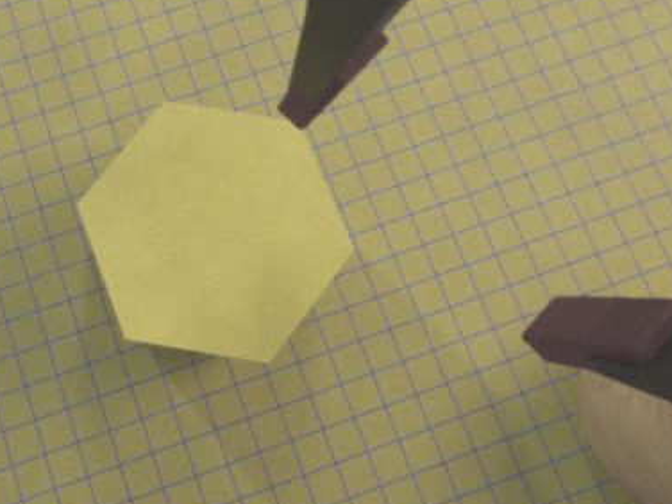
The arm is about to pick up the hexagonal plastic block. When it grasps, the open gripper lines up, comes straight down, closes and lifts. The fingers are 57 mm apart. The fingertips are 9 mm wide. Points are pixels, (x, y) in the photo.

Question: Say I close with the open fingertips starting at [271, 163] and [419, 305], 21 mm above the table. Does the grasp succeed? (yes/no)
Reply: no
